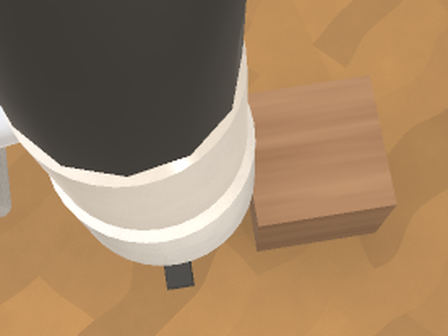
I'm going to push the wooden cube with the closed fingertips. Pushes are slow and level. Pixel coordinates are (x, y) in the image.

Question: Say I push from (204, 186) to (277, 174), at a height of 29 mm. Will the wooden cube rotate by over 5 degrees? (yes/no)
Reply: no
